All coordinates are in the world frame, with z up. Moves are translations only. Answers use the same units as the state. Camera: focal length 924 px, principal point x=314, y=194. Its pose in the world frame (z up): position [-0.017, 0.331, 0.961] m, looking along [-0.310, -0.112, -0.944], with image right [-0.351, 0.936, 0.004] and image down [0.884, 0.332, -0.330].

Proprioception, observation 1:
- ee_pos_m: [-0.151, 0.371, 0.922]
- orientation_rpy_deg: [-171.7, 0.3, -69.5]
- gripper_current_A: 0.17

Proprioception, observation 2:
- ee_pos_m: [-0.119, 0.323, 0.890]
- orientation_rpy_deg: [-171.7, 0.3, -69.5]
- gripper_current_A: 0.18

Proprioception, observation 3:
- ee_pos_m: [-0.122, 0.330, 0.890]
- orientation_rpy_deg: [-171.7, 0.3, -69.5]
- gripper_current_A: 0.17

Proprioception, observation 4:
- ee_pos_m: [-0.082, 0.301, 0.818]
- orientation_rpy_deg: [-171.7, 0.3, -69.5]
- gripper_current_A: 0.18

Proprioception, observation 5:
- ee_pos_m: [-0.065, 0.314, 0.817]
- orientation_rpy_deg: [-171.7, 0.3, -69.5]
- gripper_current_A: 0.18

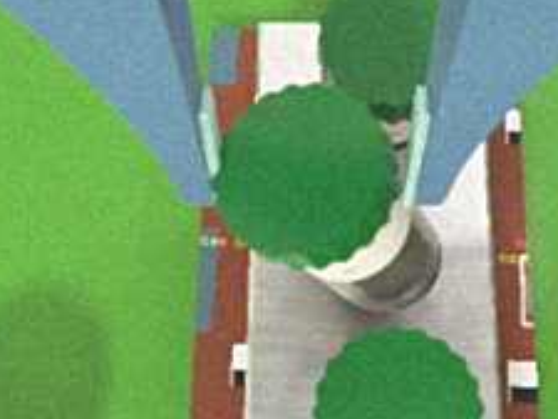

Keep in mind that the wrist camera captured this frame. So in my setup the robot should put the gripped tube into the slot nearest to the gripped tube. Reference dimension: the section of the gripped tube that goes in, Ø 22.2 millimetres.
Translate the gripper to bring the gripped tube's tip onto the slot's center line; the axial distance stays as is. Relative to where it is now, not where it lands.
[-0.002, 0.000, 0.000]
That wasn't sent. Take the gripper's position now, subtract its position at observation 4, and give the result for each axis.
[0.017, 0.013, -0.001]
